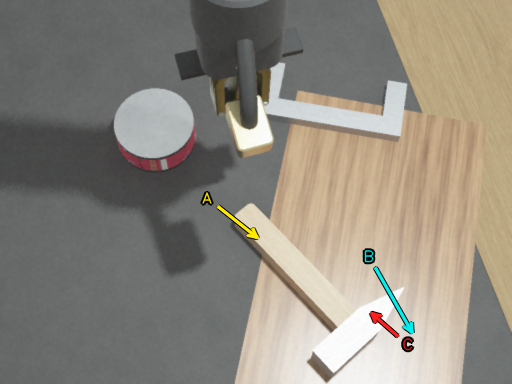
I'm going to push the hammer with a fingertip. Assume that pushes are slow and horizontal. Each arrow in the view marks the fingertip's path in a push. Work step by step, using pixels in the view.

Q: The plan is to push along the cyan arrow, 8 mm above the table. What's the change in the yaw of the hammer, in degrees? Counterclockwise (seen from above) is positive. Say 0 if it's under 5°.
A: Center of mass: (349, 328)
Path: (375, 268) to (411, 331)
Looking along the push, its line passes 56 mm left of the center of mass.
Pushing on the left turns it clockwise.
Answer: -39
